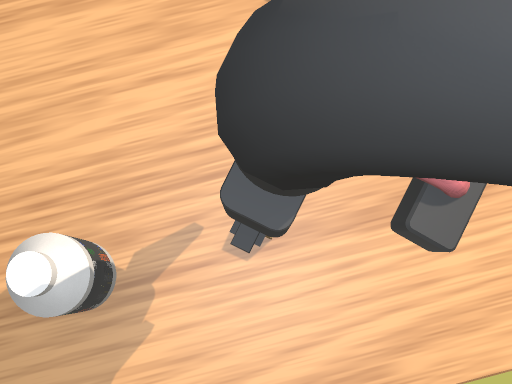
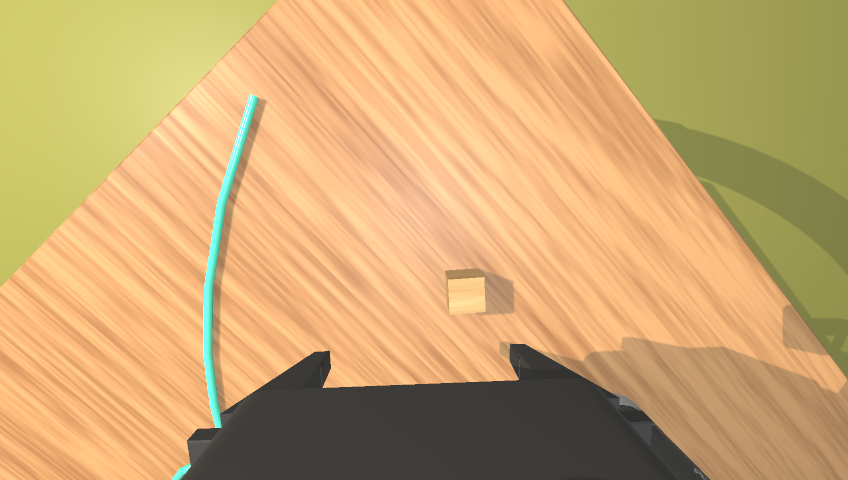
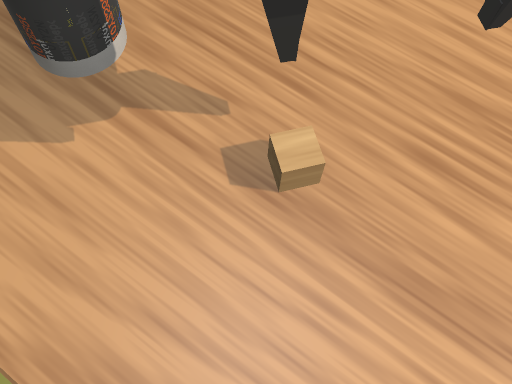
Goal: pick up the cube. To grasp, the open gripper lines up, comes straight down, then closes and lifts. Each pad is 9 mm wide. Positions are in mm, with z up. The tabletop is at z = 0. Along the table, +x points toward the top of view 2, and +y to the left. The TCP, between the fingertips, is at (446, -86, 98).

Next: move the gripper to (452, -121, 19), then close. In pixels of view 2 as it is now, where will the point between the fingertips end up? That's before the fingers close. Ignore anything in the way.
(470, 290)

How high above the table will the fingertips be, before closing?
19 mm

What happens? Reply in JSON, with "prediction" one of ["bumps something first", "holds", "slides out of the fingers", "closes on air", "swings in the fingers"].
{"prediction": "holds"}
